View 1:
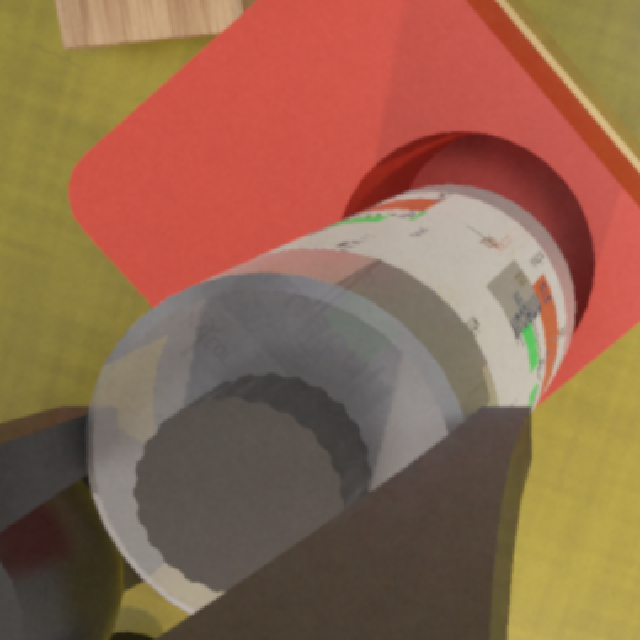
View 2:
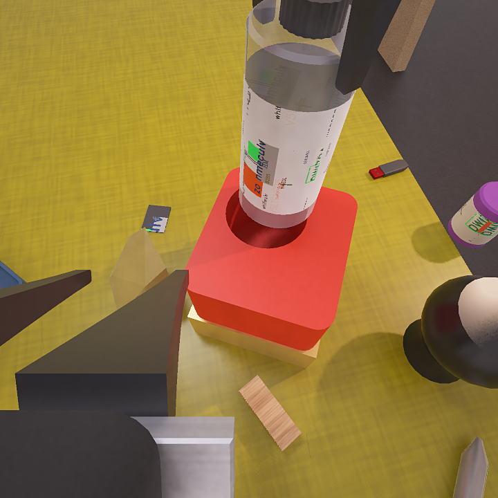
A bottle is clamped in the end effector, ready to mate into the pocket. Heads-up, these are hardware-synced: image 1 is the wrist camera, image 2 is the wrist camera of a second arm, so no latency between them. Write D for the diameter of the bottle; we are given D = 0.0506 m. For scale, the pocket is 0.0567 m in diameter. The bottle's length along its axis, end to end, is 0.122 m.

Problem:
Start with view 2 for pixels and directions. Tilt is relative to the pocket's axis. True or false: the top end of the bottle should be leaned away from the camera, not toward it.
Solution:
False
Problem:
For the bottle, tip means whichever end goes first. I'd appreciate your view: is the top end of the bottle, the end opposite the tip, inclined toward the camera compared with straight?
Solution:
No
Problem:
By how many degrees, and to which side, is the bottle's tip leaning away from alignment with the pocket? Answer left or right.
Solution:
2 degrees, left
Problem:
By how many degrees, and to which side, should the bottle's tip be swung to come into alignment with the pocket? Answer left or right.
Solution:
2 degrees, right
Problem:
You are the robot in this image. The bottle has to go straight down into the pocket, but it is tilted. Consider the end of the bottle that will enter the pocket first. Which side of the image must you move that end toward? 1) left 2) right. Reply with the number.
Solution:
2
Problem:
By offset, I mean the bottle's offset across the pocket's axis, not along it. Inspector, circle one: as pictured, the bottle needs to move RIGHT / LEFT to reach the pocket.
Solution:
Left
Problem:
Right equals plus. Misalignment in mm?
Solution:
5.7 mm
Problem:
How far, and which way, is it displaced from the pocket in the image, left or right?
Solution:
5.7 mm right
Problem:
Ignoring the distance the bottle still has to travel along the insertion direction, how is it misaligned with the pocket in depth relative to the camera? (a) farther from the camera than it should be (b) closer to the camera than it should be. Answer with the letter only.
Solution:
a
